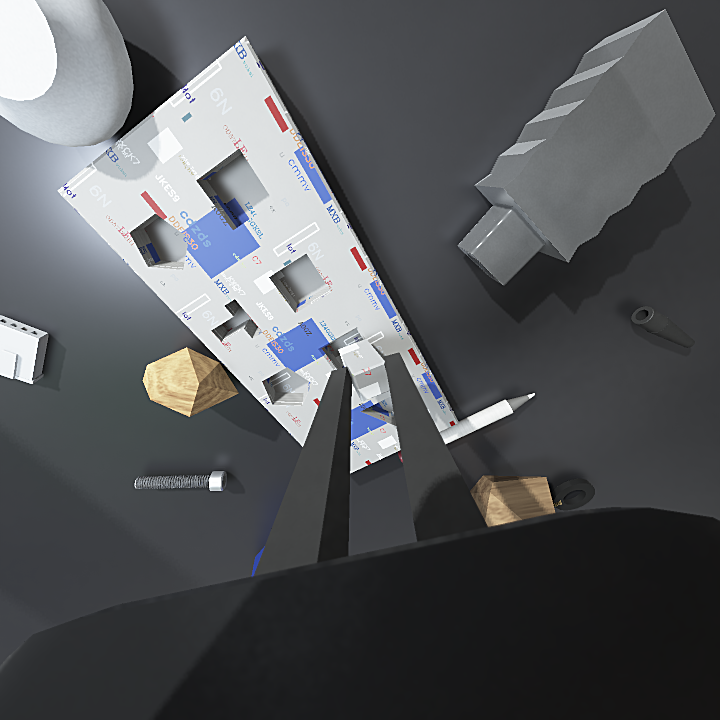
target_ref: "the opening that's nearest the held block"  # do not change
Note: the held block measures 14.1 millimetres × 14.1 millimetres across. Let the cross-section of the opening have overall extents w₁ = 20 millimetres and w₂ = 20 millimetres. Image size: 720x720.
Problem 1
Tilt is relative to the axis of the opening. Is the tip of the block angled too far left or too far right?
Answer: Too far left

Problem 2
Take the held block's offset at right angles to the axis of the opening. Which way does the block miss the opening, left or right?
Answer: right

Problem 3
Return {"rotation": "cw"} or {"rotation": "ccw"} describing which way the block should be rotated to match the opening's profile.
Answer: {"rotation": "ccw"}

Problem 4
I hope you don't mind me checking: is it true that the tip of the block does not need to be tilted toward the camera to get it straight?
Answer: No

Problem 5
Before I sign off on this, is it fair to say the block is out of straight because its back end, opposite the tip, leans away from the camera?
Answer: No

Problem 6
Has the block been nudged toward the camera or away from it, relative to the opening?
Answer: Toward it

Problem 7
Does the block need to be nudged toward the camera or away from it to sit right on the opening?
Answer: Away from it

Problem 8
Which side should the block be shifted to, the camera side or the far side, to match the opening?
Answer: The far side, 1.5 mm.
